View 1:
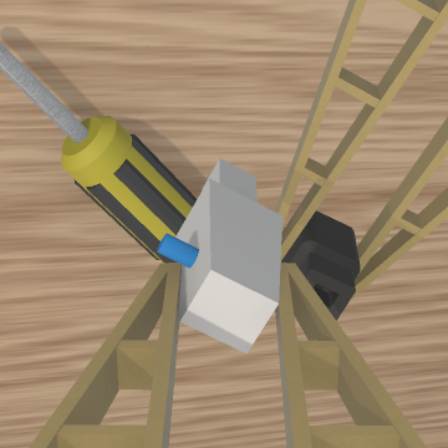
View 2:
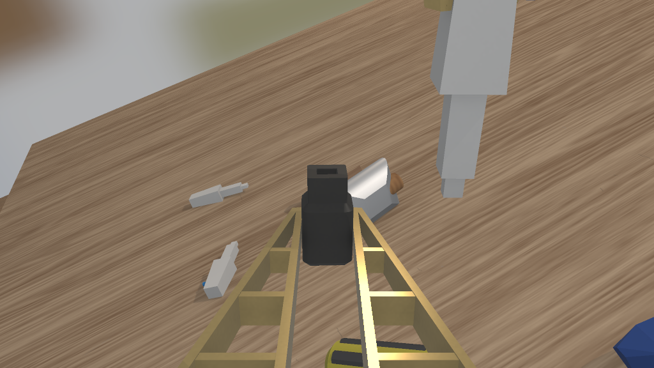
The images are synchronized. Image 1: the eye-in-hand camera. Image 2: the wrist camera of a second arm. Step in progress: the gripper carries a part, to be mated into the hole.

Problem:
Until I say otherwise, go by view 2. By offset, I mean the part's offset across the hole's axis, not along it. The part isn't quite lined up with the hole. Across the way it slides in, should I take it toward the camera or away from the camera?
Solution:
away
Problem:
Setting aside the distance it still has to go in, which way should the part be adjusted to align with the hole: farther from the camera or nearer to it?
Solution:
Farther
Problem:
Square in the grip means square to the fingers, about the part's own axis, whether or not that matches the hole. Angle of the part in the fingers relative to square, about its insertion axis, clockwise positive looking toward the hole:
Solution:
+29°
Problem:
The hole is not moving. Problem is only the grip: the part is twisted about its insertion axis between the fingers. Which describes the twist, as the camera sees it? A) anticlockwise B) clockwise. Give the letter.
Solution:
B
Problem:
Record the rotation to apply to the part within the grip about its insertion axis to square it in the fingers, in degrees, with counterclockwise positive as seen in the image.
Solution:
+29°
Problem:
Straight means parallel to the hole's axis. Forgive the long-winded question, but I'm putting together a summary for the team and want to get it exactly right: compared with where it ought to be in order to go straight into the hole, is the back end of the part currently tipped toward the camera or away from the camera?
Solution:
Toward
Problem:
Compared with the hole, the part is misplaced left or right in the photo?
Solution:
Right
